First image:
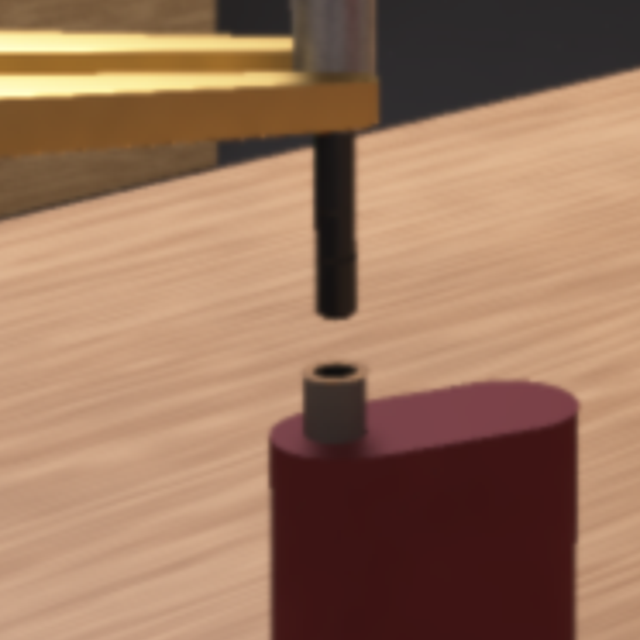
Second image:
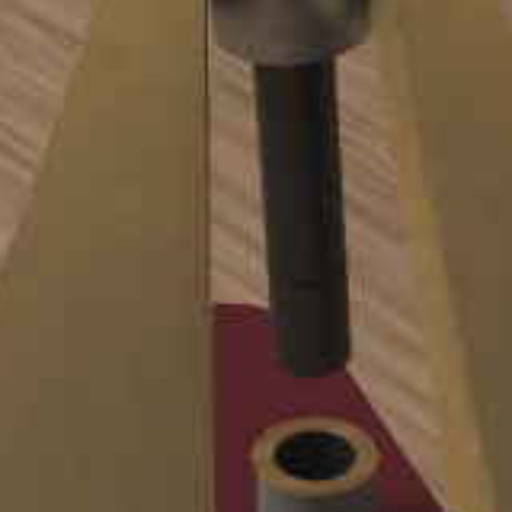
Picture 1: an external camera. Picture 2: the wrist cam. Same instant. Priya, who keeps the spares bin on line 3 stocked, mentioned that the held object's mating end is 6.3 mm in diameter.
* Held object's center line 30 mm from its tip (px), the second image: (292, 27)
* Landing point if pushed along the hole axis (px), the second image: (314, 454)
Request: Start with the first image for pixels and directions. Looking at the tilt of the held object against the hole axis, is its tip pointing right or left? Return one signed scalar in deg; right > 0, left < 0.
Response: 0.5
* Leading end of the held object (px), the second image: (313, 363)
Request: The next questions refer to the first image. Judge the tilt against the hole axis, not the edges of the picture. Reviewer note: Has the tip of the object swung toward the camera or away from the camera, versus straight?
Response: The tip has swung 2.4° toward the camera.
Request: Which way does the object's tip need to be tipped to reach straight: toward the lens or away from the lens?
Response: Away from the lens, by 2.4°.
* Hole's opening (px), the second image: (314, 456)
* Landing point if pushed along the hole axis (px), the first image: (336, 371)
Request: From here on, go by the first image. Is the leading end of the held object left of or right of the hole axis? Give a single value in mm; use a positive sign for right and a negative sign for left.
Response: 0
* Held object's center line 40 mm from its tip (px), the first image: (333, 58)
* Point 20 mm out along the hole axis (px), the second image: (311, 242)
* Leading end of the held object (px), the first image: (336, 316)
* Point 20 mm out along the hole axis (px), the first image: (335, 245)
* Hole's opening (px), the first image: (335, 371)
